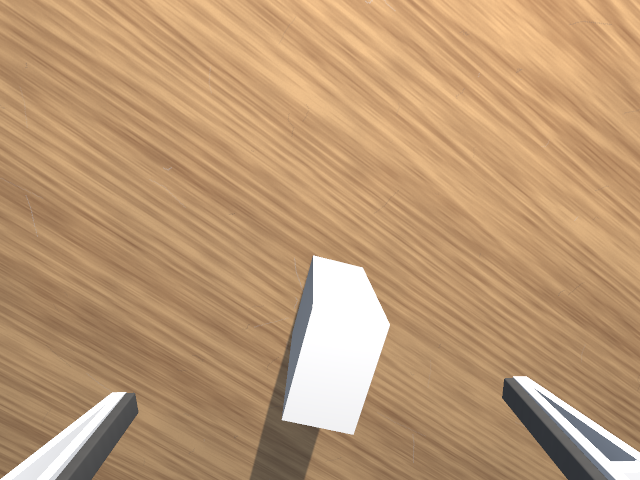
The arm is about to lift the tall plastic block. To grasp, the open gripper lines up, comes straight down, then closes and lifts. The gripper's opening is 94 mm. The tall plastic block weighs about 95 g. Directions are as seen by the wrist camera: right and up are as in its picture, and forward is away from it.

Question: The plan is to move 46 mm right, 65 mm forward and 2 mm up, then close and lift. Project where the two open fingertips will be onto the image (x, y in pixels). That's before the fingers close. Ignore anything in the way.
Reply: (319, 327) and (525, 320)

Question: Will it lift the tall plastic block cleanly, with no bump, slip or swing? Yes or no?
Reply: No

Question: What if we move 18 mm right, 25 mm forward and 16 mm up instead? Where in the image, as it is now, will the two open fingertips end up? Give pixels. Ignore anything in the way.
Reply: (232, 316) and (512, 305)
